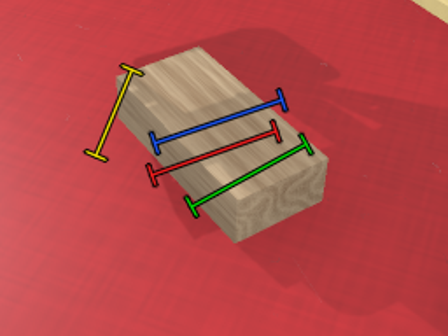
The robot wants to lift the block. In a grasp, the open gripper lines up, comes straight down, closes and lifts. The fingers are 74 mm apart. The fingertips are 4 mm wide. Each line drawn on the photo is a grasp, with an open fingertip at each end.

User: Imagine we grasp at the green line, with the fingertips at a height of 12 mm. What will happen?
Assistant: It's held firmly, and lifts cleanly.
